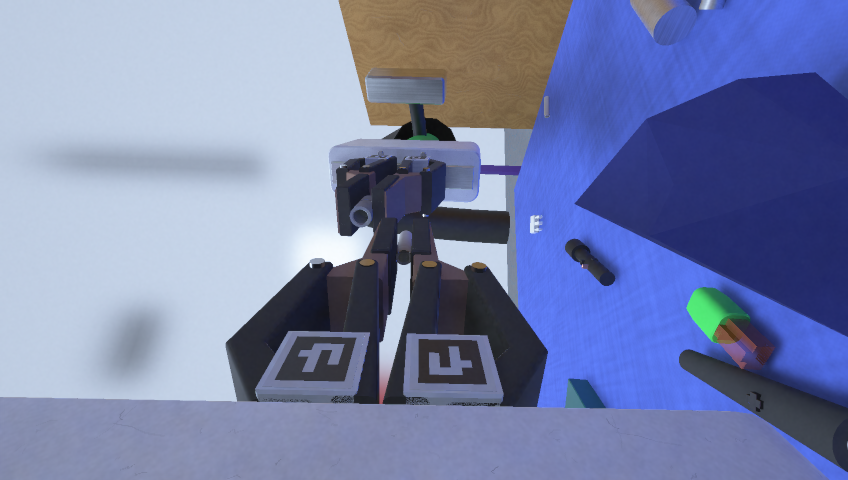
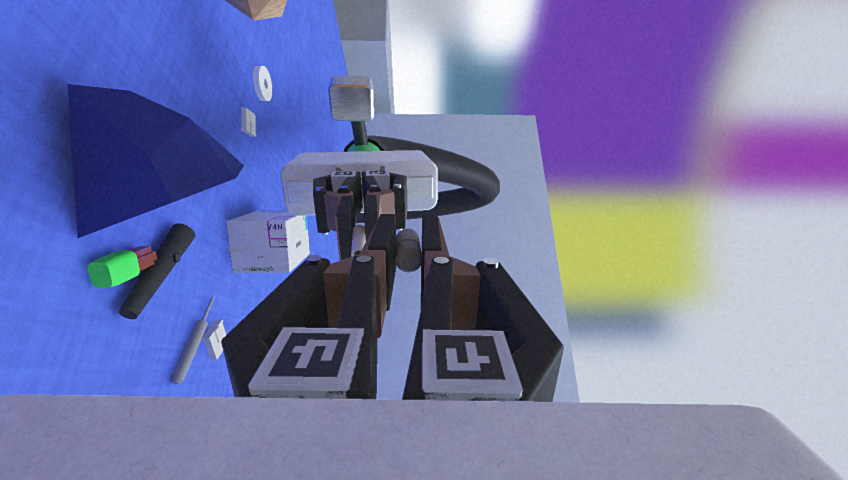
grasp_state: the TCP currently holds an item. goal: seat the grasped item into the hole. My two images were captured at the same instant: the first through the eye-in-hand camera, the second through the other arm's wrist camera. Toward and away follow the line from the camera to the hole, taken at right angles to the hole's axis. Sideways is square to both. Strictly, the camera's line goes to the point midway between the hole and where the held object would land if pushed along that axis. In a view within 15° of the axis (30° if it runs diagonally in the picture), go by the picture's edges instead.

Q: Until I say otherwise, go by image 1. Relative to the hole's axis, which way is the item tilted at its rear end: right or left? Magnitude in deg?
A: 2° right
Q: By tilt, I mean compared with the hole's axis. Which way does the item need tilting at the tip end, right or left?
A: Right
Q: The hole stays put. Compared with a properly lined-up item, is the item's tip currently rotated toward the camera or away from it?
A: The tip is rotated 5° away from the camera.
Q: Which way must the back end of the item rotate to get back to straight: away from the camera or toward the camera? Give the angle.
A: Away from the camera, 5°
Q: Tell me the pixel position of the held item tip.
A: (406, 237)
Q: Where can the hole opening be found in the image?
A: (360, 217)
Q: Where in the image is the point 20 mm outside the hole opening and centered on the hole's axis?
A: (350, 230)
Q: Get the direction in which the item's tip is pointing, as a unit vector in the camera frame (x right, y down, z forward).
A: [-0.01, -0.31, 0.95]
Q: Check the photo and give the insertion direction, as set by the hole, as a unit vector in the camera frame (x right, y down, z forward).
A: [0.06, -0.36, 0.93]
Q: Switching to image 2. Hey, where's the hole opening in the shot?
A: (407, 239)
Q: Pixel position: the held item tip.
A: (358, 254)
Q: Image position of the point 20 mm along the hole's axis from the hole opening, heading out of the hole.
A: (406, 224)
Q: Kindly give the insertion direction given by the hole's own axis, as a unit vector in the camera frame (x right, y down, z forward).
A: [0.07, 0.38, -0.92]
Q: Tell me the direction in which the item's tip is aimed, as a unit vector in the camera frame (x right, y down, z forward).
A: [0.15, 0.43, -0.89]
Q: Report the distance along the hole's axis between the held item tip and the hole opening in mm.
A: 3 mm
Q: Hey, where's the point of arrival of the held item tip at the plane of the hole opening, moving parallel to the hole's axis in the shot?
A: (357, 257)
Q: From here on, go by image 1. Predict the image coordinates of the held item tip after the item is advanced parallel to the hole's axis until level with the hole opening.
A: (406, 235)
